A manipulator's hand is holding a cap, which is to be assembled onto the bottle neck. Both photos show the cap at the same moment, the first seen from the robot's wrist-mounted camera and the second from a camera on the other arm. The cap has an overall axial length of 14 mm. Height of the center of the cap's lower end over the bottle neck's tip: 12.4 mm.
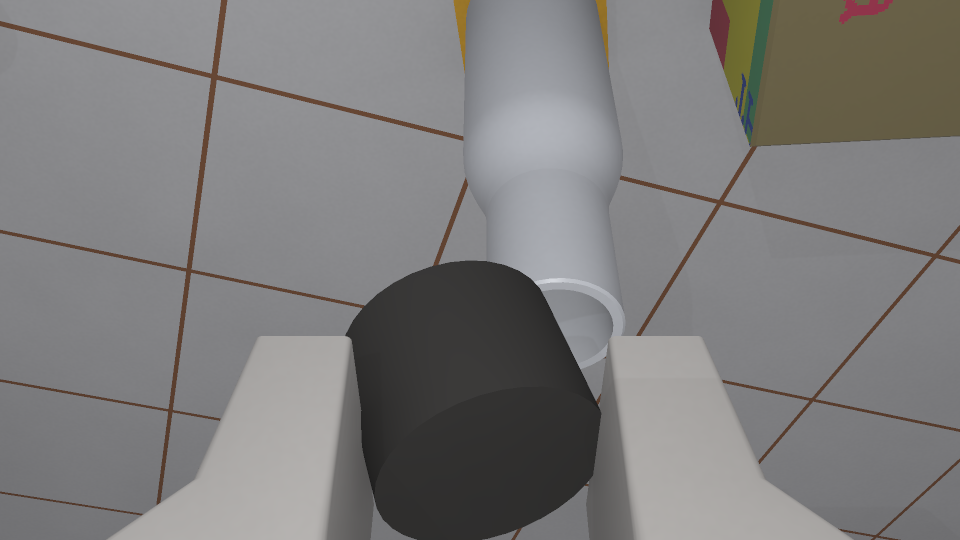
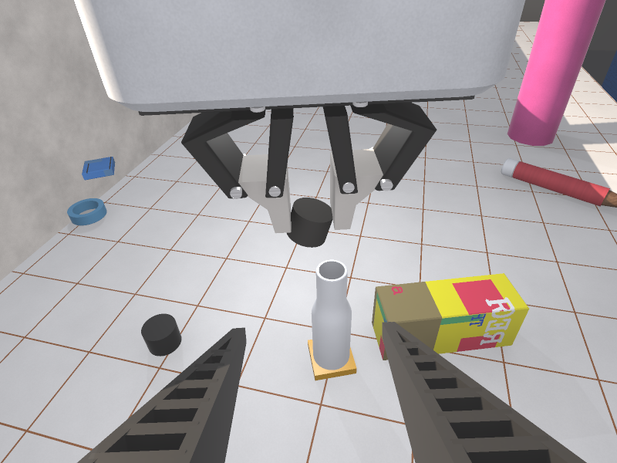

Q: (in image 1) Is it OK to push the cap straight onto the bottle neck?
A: Not yet. Tilt the cap's rear end 16 degrees left, pivoting on its leading end. Move the cap 10.6 mm right and 12.3 mm farther from the camera. Then slide it straight on.
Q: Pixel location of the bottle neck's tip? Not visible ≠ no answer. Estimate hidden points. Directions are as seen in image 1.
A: [556, 329]
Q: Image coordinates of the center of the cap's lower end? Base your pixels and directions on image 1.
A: [446, 340]
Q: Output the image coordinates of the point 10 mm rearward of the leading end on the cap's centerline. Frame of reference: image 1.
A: [478, 426]
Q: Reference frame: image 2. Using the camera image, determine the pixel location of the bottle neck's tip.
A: [331, 270]
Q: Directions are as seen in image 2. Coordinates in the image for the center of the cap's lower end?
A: [305, 234]
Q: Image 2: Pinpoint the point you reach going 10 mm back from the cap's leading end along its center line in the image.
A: [311, 217]
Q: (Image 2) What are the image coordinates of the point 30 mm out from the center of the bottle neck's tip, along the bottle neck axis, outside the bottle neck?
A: [332, 218]
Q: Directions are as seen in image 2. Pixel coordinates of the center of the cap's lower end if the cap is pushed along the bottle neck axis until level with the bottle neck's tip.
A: [306, 254]
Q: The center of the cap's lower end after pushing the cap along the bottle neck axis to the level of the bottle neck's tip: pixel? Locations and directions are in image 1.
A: [449, 246]
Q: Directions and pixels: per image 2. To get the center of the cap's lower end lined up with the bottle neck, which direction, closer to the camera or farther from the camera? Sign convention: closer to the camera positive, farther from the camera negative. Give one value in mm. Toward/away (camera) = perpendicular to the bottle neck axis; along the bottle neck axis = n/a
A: 11.3
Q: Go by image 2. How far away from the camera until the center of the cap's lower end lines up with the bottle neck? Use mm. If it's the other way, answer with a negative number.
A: -11.3
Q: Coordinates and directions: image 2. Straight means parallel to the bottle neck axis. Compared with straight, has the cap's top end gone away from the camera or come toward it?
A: Away
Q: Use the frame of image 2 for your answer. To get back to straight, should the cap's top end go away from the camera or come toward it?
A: Toward
